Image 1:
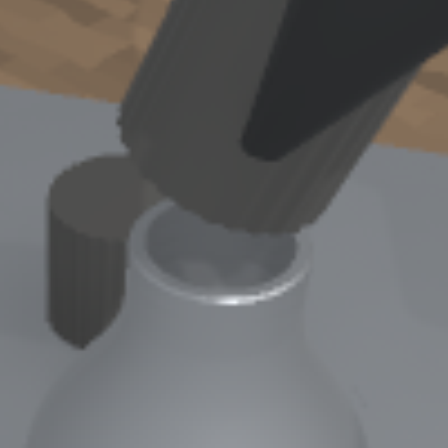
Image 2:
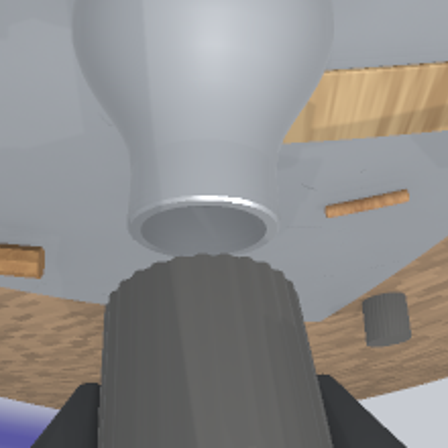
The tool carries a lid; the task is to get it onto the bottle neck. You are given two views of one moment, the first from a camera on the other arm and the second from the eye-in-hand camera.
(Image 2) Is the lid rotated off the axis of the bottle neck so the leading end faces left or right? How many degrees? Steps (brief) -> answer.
Leading end at (202, 315)
20 mm back along its center line: (211, 422)
If it were straight, that would be at (200, 434)
The difference has a component of 10.8 px right
At about 7.05 px/mm, that's 10.8 / 7.05 = 1.5 mm
Its back end leans asin(1.5 / 20) = 4° that way, so its leading end points left
=> left, 4°
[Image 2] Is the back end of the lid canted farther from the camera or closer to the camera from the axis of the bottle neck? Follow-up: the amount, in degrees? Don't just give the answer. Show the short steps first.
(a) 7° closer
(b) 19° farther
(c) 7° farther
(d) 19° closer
If it were straight, the lid would be seen about 73° from end-on
It's seen about 54° from end-on
Its back end leans 73 - 54 = 19° closer to the camera, so its leading end points farther from the camera
=> d
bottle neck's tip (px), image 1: (220, 242)
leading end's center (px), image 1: (224, 153)
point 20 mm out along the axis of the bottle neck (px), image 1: (235, 120)
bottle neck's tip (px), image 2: (203, 232)
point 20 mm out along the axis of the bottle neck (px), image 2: (202, 344)
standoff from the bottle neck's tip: 14.7 mm
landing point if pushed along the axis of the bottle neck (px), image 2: (202, 234)
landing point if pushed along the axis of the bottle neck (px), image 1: (214, 241)
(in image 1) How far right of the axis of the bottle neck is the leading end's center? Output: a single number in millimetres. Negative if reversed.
-0.9
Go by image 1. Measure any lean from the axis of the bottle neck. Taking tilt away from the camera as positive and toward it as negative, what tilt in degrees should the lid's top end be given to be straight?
+2°
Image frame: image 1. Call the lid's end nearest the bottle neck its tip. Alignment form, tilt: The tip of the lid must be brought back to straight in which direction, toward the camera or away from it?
The tip must be brought back 2° toward the camera.
